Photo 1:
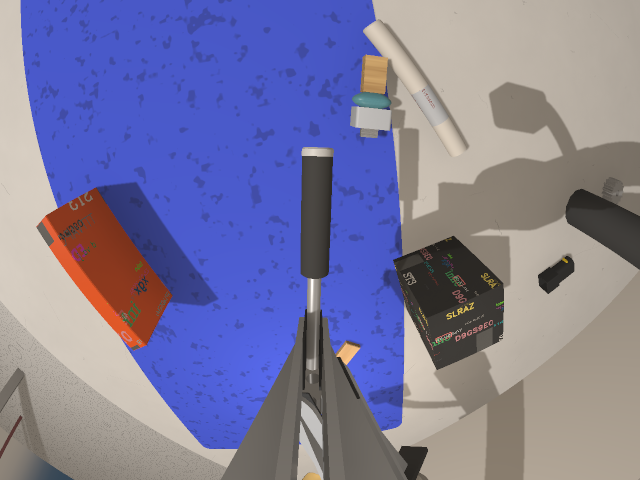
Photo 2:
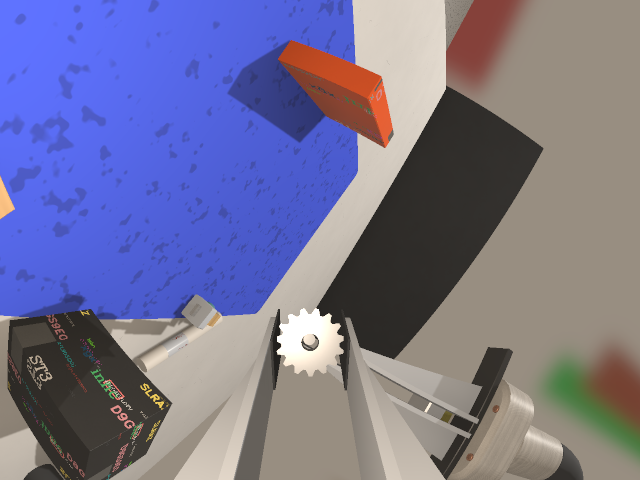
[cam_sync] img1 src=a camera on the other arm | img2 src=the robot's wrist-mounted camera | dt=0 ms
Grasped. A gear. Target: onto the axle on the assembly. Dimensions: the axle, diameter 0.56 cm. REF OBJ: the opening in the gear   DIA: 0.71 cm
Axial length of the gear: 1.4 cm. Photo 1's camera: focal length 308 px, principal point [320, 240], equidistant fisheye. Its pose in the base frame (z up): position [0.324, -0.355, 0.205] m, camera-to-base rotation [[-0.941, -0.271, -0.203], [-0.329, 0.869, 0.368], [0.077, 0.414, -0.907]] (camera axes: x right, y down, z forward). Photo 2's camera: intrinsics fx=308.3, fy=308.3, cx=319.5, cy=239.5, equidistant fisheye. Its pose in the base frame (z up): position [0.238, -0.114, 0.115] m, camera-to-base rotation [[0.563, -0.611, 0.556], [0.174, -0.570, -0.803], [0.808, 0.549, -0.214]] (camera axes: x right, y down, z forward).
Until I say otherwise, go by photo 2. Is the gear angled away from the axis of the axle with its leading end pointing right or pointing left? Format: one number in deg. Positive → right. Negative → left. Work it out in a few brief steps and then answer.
Leading end at [310, 341]
10 mm back along its center line: [310, 341]
If it were straight, that would be at [312, 342]
The difference has a component of 2.3 px left
At about 2.42 px/mm, that's 2.3 / 2.42 = 1.0 mm
Its tail end leans asin(1.0 / 10) = 6° that way, so its leading end points right
=> +6
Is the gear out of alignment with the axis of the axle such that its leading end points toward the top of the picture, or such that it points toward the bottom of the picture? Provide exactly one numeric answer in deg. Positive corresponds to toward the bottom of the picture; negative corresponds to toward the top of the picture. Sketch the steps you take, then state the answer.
Leading end at [310, 341]
10 mm back along its center line: [310, 341]
If it were straight, that would be at [312, 342]
The difference has a component of 0.1 px toward the top of the picture
At about 2.38 px/mm, that's 0.1 / 2.38 = 0.0 mm
Its tail end leans asin(0.0 / 10) = 0° that way
=> 0
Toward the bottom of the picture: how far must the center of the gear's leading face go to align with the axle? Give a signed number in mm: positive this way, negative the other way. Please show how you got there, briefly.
Leading end at [310, 341], axle at [309, 339]
Gap along the axis ≈ 7.6 mm
Pushed straight on, it lands at [308, 340]
Its miss has a component of 1.1 px toward the bottom of the picture
Scale that way ≈ 2.1 px/mm
Offset = 1.1 / 2.1 = 0.5 mm
=> -0.5
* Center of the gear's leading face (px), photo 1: [313, 378]
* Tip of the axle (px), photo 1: [312, 366]
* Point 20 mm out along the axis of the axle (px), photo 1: [311, 396]
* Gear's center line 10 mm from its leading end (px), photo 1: [314, 391]
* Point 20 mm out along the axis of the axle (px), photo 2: [313, 341]
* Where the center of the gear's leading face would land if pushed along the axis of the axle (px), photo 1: [313, 366]
